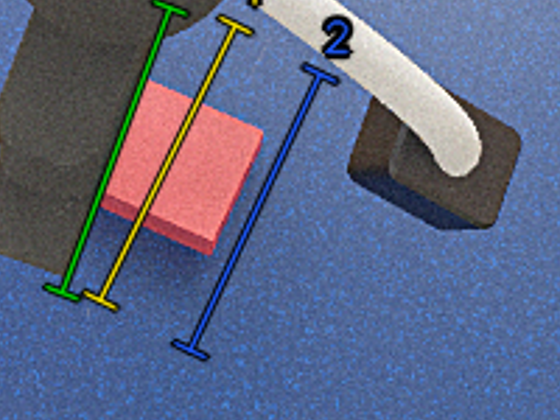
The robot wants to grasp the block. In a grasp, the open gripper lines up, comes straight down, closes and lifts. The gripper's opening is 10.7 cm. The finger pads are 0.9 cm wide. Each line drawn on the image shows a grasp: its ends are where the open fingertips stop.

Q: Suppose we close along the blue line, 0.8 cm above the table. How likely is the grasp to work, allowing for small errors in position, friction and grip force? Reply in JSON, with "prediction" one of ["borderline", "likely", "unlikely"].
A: {"prediction": "unlikely"}
